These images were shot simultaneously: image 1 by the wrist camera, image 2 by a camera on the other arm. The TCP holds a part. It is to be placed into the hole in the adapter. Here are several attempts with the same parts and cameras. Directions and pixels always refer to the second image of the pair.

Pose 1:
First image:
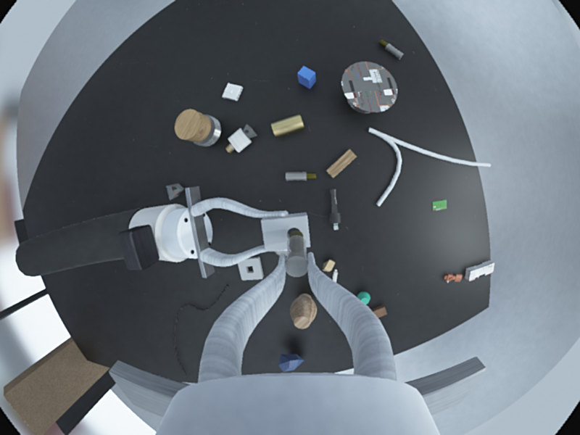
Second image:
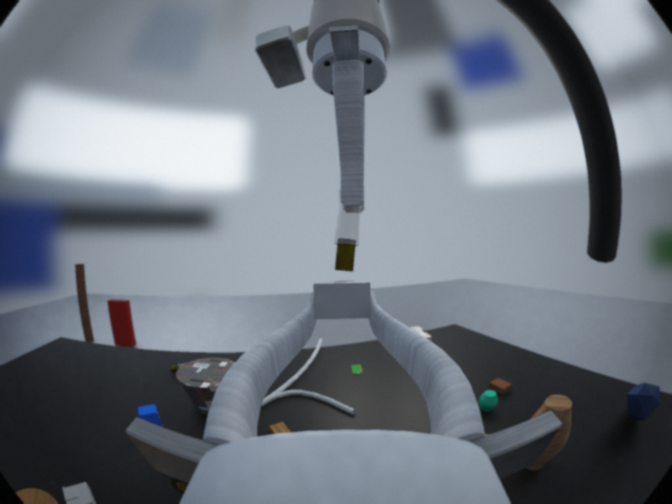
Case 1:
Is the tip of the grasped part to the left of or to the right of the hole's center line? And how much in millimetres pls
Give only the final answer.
0 mm
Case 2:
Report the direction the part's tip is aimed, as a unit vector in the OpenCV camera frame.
[-0.09, 0.99, -0.08]
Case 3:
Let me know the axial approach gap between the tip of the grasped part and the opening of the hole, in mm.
6 mm

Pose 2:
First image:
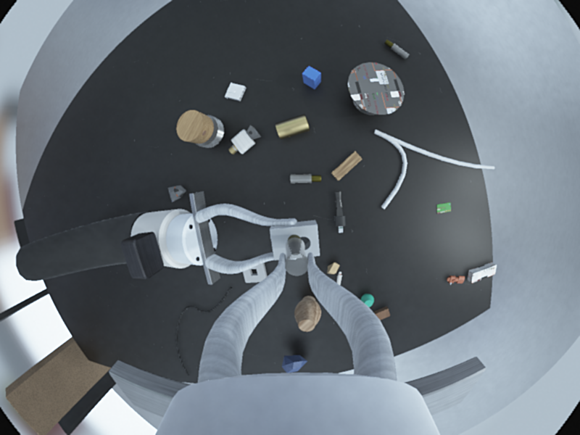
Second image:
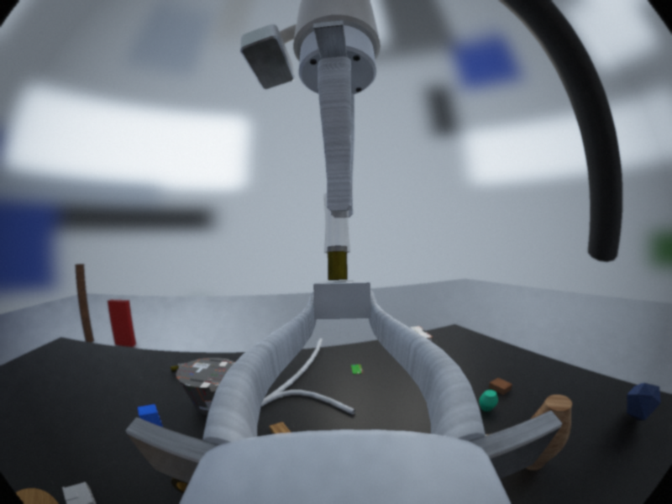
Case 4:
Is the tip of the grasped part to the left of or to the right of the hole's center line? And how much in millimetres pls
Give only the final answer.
left, 3 mm
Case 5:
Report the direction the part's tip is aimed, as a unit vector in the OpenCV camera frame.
[0.02, 0.99, -0.13]
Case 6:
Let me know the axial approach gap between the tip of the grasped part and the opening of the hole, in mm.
1 mm
